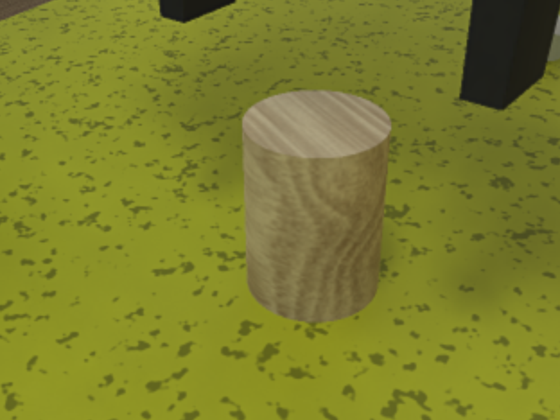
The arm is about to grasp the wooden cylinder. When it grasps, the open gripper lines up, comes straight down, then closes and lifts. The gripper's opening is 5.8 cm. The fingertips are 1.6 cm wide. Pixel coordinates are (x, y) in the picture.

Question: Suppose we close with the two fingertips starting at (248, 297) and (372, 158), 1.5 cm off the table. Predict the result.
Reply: It's held firmly, and lifts cleanly.
